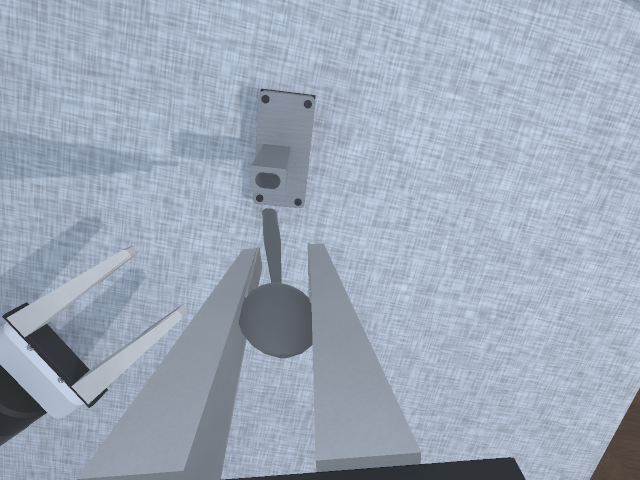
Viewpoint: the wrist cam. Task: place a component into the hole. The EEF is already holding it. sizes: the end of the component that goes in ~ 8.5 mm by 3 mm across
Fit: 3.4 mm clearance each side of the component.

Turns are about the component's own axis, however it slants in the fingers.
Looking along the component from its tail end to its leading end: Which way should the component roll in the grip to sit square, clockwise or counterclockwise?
counterclockwise
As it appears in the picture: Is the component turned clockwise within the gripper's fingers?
yes
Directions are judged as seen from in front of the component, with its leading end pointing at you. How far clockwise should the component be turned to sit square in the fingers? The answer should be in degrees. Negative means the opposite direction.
11
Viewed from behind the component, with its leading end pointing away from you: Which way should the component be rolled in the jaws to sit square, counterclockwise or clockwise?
counterclockwise
